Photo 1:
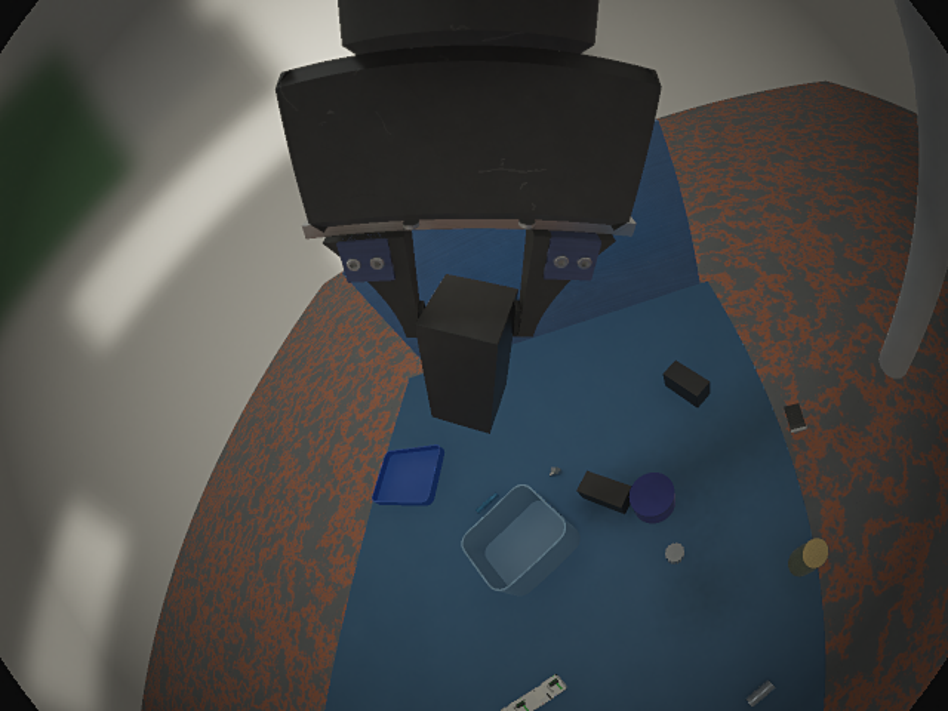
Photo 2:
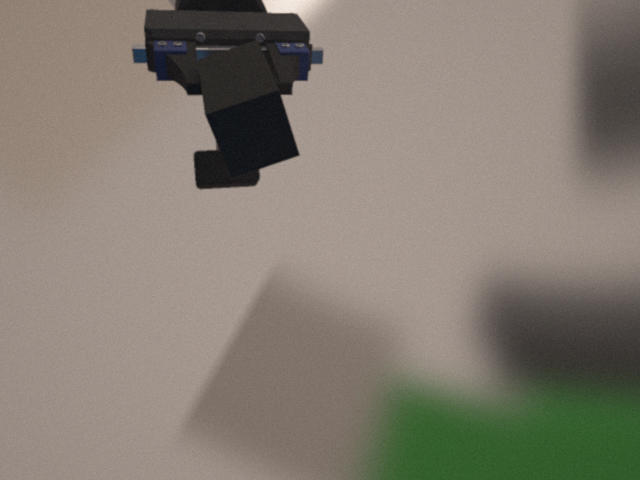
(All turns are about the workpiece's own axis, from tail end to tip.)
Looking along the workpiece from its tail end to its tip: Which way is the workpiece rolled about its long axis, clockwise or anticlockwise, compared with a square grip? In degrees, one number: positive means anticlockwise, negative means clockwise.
-19
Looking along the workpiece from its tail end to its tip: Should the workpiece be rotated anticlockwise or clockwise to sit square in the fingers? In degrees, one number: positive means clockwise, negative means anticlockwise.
-19
